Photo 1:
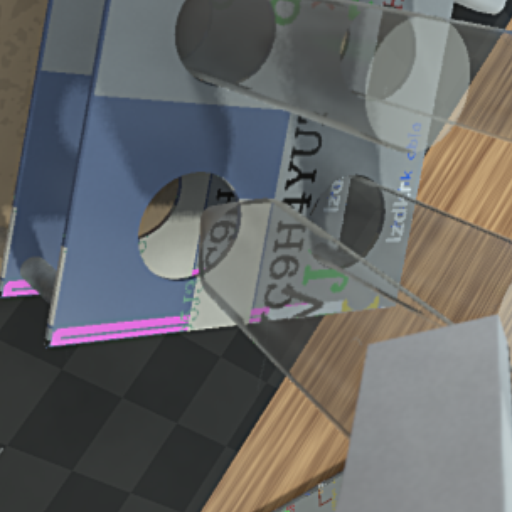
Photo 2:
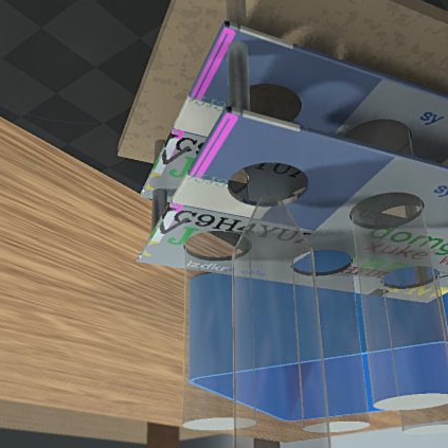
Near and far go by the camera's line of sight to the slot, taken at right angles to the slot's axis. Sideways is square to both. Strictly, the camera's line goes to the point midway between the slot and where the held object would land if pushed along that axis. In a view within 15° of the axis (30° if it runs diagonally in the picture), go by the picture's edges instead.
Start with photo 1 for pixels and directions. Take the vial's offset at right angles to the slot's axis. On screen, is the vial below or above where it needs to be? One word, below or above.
above
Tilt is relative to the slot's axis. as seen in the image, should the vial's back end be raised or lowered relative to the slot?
it should be raised.
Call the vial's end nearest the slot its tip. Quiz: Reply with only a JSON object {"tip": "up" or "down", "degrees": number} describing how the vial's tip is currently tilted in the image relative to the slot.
{"tip": "up", "degrees": 6}
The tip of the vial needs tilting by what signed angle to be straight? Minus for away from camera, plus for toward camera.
+4°
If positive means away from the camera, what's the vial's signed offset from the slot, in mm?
+2.1 mm
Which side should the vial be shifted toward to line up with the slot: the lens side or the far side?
the lens side
